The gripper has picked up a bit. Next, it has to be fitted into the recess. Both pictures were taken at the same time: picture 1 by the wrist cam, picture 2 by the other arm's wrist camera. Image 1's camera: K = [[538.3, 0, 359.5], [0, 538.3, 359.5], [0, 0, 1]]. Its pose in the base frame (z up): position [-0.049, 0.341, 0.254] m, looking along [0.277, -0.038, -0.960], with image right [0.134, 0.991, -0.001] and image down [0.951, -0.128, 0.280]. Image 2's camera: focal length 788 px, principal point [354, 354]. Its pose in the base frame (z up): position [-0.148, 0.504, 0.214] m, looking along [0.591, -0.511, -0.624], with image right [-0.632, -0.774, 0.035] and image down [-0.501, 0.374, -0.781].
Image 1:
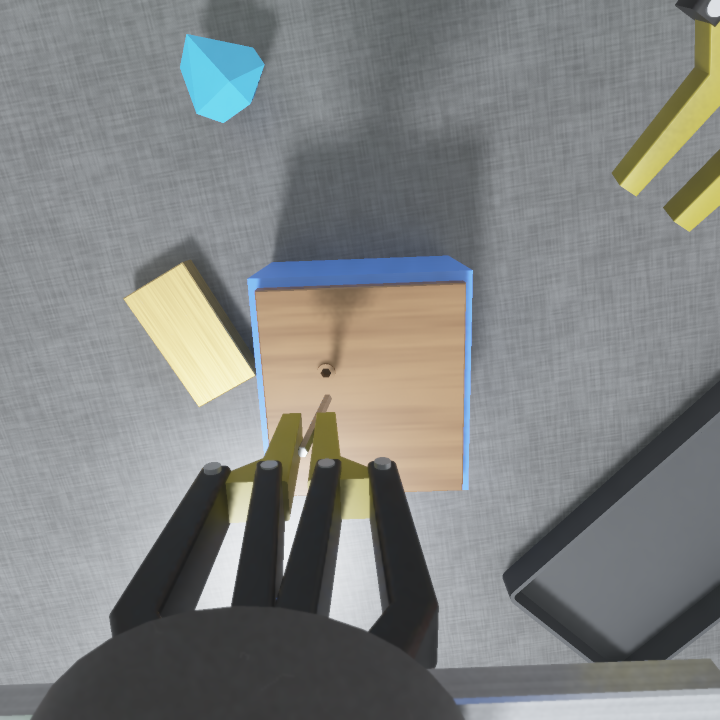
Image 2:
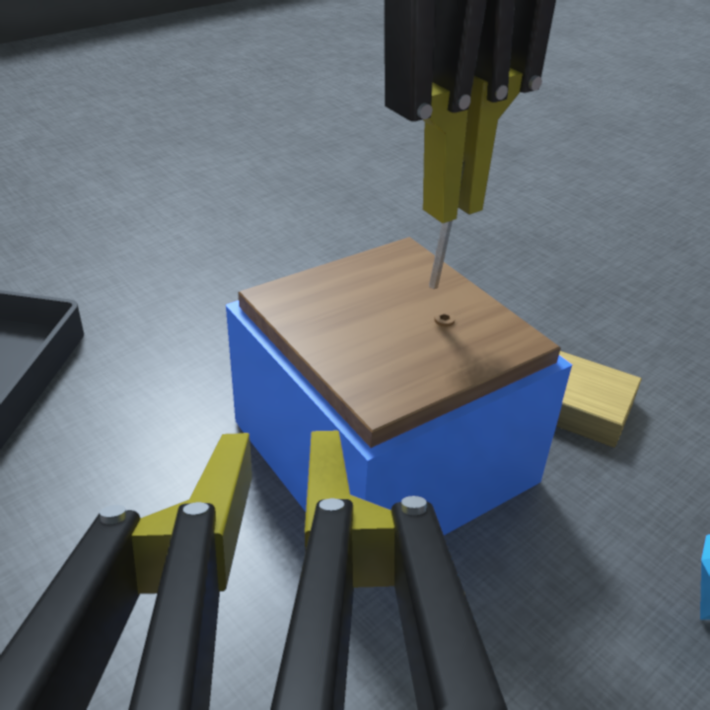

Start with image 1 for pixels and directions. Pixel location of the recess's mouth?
[325, 373]
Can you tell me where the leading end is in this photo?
[327, 398]
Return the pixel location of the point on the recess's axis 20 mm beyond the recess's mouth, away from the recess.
[322, 388]
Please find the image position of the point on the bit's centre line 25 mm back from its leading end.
[316, 421]
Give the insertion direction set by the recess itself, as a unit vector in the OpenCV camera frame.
[0.00, -0.28, 0.96]
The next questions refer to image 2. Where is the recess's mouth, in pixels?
[444, 317]
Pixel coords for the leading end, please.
[433, 287]
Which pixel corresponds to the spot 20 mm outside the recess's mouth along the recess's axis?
[450, 273]
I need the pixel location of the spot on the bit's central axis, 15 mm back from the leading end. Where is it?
[440, 252]
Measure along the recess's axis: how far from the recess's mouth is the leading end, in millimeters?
10 mm
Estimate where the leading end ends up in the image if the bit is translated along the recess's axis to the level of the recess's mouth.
[430, 308]
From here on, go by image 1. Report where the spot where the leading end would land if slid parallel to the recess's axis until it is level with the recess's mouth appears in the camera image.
[329, 390]
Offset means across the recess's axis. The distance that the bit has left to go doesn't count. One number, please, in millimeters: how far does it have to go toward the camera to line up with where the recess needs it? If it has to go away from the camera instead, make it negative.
+7 mm
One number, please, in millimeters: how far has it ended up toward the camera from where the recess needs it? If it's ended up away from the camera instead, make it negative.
-7 mm
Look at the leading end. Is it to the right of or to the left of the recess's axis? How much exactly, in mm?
3 mm right
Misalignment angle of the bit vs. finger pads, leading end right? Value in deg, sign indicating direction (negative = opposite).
+7
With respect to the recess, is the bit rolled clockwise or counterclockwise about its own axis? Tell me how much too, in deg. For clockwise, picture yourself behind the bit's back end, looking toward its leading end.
Unclear from this view: somewhere between 17° clockwise and 10° counterclockwise. I'd look again from closer, or from another side.
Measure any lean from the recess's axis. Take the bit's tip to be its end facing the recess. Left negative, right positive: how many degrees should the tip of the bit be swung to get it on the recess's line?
-6°
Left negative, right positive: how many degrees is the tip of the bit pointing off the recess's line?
6°
